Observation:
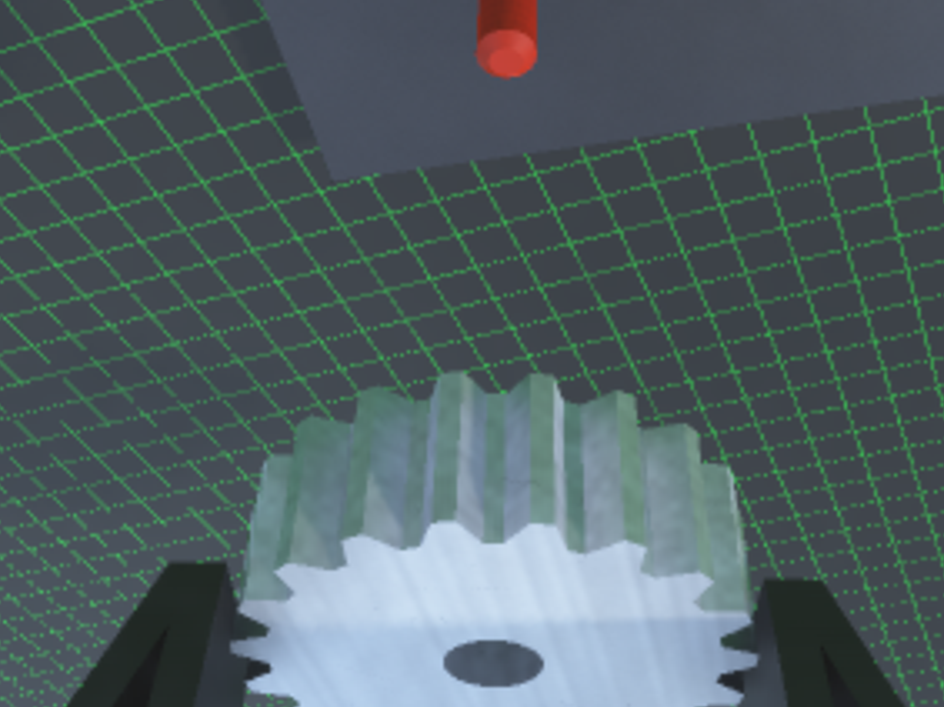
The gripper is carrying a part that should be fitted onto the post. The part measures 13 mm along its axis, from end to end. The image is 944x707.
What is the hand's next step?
It's lined up and straight, so push it straight on.

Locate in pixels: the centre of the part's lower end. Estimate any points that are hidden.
x=496, y=521

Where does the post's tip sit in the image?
x=506, y=62

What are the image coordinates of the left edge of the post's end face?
x=488, y=62

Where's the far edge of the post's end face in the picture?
x=505, y=75

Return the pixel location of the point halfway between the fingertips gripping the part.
x=493, y=620

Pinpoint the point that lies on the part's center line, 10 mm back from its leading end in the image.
x=494, y=626

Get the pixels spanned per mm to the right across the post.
7.9

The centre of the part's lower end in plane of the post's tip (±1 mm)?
no

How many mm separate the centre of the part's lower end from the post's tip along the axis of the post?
65.9 mm

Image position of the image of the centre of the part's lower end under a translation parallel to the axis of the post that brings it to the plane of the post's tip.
x=505, y=61

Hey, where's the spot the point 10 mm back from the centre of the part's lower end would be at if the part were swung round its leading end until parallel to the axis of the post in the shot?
x=494, y=626
